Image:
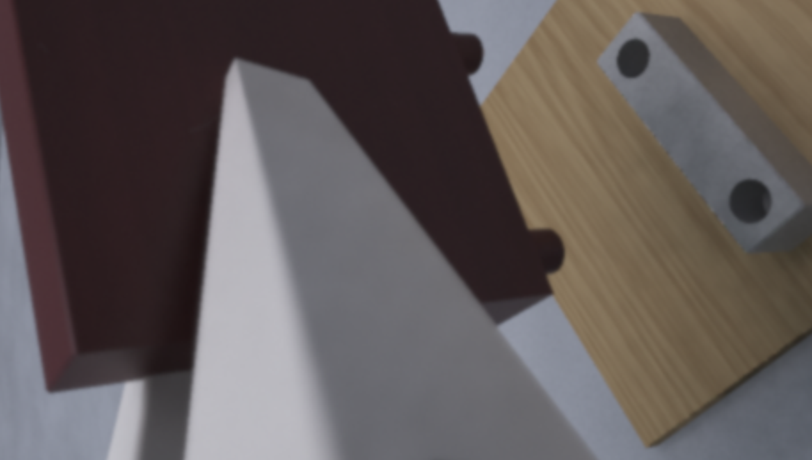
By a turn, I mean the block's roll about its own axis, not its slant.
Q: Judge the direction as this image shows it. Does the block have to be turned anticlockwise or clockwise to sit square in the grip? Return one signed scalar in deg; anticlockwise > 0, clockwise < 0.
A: 14
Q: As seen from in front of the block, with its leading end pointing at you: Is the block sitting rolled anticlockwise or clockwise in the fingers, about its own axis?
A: anticlockwise
